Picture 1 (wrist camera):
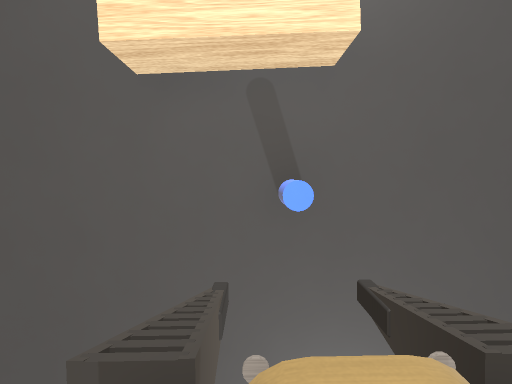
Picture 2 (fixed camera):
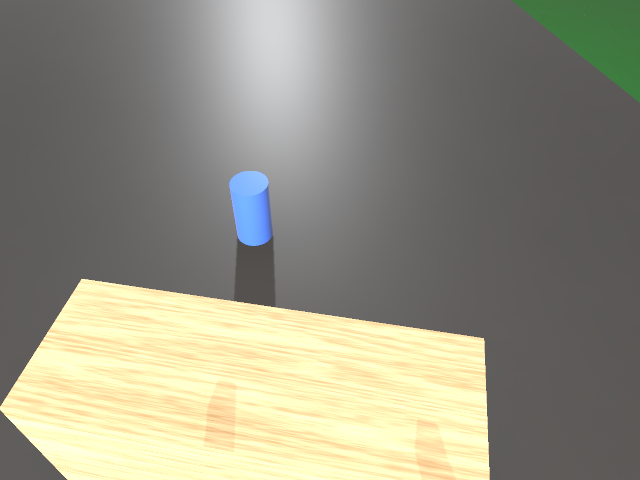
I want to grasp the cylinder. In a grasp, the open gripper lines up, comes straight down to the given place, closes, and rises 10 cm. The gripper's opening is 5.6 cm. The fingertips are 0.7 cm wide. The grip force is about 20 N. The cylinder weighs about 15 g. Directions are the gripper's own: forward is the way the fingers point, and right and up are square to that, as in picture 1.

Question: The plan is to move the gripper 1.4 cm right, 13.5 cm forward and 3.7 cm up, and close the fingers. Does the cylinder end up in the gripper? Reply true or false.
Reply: true

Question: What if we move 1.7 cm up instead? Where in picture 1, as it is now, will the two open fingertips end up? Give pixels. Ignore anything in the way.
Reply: (228, 254) and (356, 252)

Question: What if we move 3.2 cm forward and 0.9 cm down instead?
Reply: (233, 289) and (338, 287)

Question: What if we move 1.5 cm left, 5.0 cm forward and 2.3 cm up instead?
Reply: (207, 224) and (304, 222)

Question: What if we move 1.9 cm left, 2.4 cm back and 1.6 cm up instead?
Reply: (171, 272) and (325, 269)

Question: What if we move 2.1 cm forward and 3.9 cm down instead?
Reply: (232, 355) and (344, 353)

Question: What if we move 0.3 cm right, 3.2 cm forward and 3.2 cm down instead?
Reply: (239, 330) and (343, 328)

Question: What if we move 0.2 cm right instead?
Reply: (233, 292) and (361, 290)

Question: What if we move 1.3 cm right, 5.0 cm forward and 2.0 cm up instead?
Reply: (256, 229) and (353, 227)
